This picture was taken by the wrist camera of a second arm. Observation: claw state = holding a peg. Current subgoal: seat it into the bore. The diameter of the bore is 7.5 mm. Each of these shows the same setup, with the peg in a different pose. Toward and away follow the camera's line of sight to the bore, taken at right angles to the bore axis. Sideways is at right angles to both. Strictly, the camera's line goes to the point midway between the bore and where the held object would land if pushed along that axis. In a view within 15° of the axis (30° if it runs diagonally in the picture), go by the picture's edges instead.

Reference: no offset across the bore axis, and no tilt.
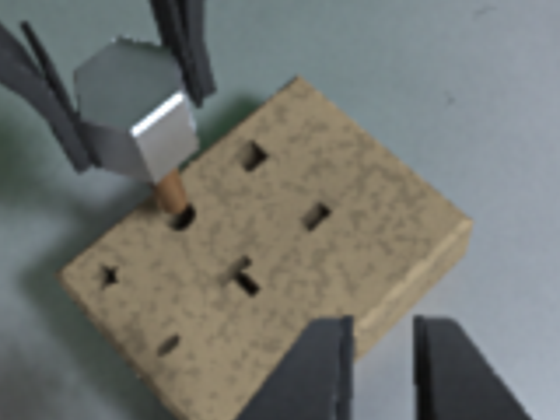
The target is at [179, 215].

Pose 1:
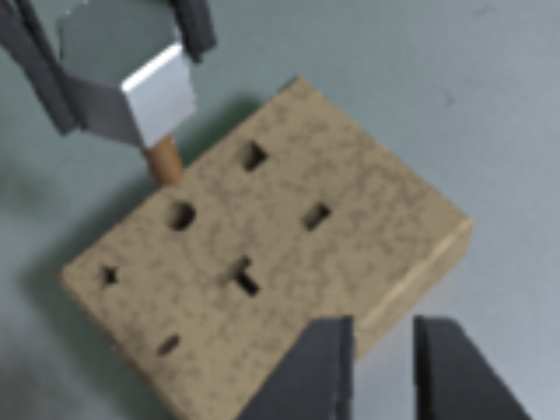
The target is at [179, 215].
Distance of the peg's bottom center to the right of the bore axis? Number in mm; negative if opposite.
+1.0

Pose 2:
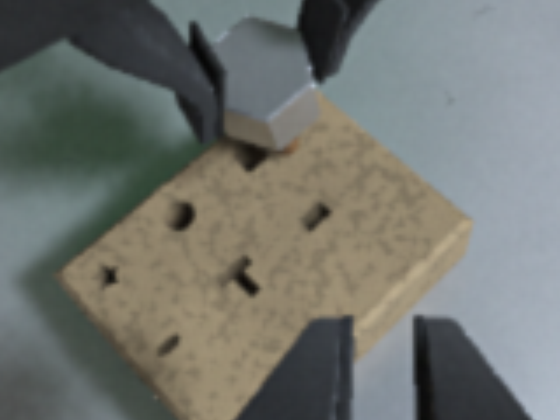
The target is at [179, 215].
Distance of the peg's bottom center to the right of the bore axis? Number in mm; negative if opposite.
+27.2

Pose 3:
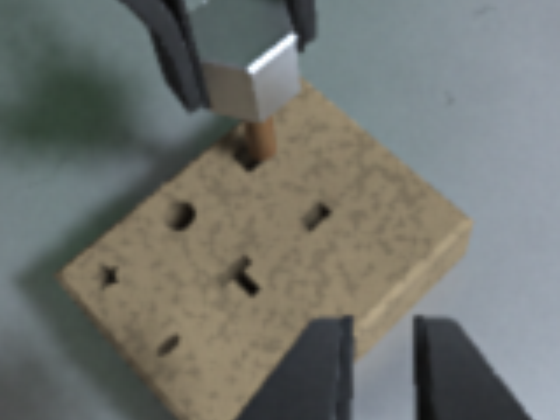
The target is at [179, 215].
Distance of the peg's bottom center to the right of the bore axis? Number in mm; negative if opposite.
+22.1

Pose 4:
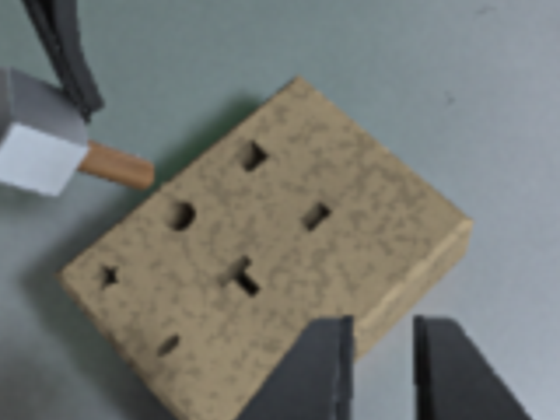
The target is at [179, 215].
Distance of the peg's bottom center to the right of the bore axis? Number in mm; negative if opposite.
-3.8

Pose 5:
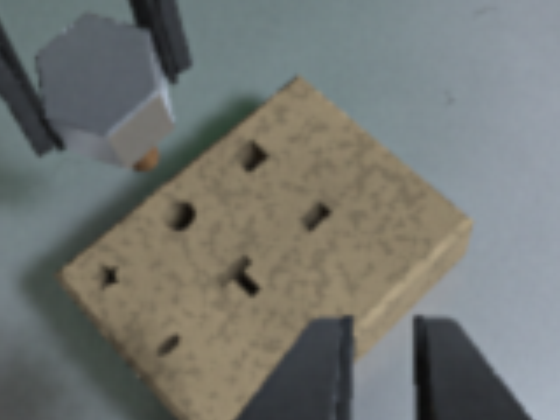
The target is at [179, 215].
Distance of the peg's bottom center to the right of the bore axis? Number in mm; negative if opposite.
-2.3

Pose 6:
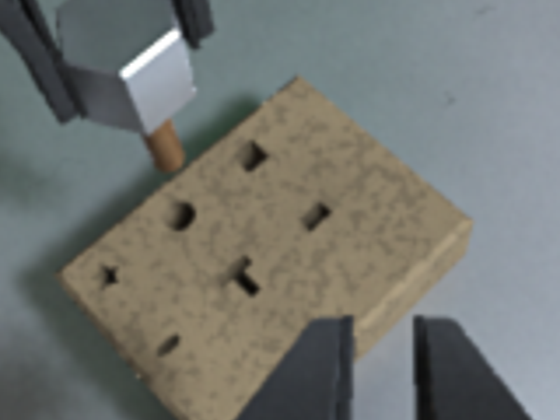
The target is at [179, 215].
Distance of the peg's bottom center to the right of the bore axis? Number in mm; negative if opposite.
+2.3

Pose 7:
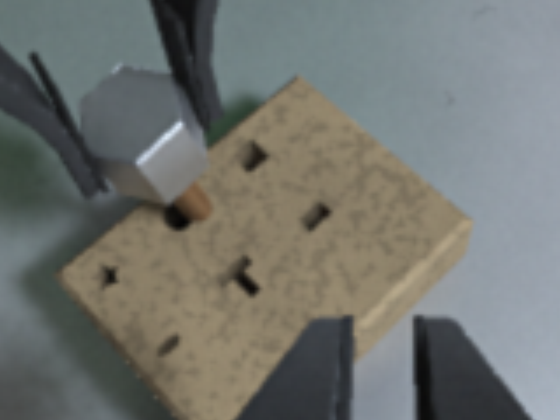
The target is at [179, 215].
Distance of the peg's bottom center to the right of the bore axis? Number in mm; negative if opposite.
+4.5
